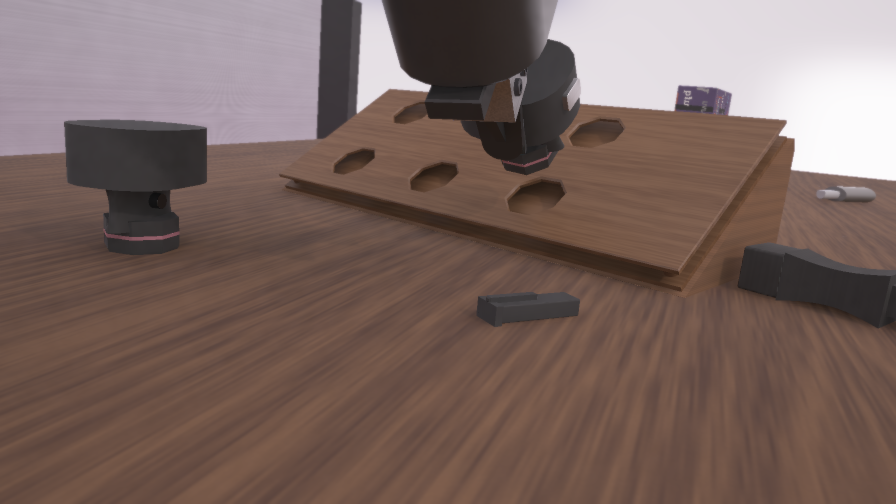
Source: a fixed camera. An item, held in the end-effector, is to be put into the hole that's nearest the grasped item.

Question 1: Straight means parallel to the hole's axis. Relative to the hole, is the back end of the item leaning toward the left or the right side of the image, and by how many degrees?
Toward the right side, 2 degrees
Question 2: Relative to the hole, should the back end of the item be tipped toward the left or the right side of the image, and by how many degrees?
Toward the left side, 2 degrees
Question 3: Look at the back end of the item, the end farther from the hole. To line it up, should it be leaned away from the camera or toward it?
Away
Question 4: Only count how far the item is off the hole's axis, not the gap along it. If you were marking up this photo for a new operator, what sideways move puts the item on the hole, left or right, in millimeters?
Left, 1.7 mm
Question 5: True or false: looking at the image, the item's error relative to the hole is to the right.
True
